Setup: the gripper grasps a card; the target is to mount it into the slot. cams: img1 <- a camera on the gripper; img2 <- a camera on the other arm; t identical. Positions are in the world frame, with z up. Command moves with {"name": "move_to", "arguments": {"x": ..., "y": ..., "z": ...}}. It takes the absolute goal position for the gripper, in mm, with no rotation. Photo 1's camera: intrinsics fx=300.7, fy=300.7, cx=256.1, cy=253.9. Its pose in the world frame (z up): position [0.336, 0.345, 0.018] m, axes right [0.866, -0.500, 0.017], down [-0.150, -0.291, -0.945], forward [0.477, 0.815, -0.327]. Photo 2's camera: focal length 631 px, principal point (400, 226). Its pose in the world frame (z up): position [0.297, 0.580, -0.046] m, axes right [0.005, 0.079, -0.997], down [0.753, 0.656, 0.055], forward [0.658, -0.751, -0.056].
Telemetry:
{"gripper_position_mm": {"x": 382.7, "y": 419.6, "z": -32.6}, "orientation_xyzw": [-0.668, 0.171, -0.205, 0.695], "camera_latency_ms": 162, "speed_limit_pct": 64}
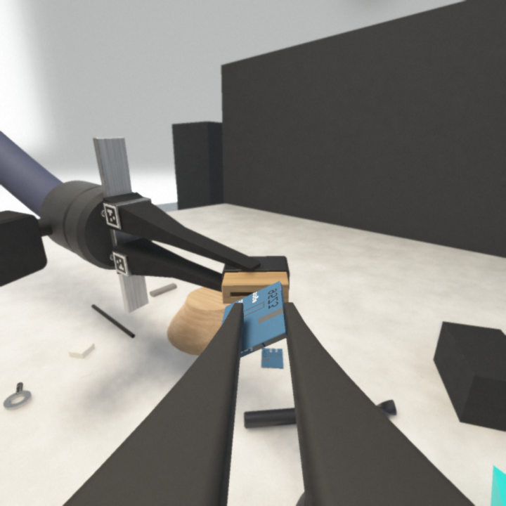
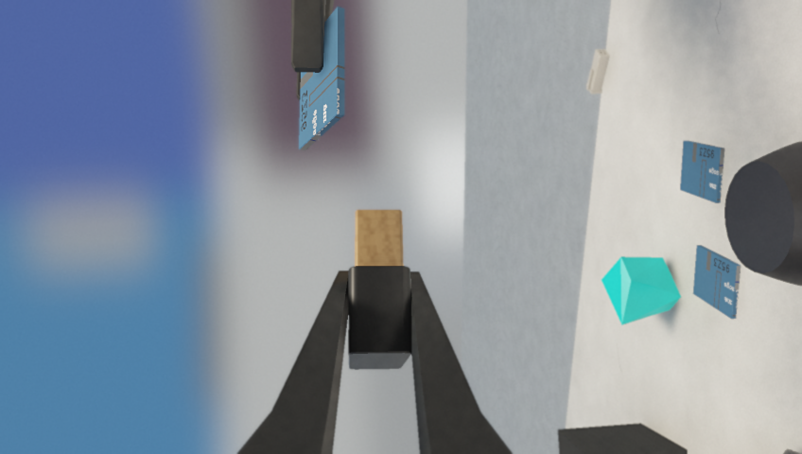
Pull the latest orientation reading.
[-0.668, 0.171, -0.205, 0.695]

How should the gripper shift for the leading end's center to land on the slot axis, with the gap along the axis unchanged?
{"name": "move_to", "arguments": {"x": 383.5, "y": 419.9, "z": -47.2}}

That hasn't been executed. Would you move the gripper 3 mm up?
{"name": "move_to", "arguments": {"x": 382.7, "y": 419.6, "z": -29.6}}
